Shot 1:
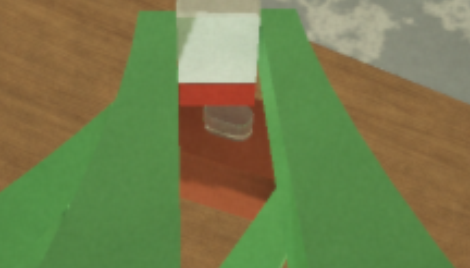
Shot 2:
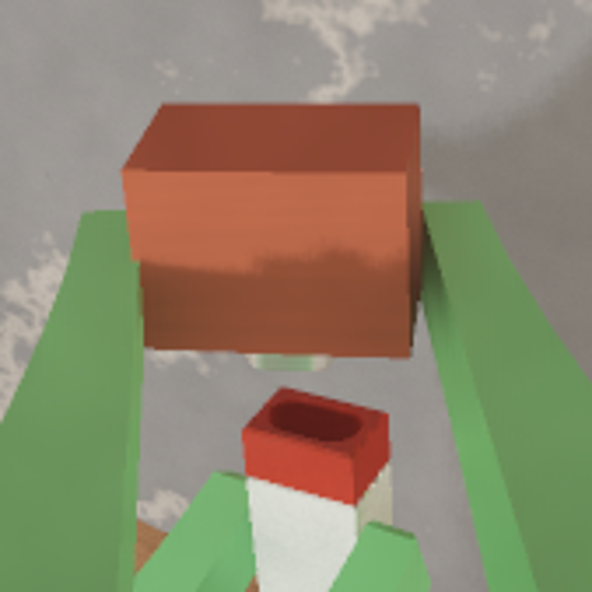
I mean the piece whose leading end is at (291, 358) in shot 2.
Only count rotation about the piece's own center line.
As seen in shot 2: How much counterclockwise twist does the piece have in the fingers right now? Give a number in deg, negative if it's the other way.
-13
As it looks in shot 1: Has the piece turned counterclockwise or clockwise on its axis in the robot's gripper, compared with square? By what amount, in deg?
13 degrees counterclockwise
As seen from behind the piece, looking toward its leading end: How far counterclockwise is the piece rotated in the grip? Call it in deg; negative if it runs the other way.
-13
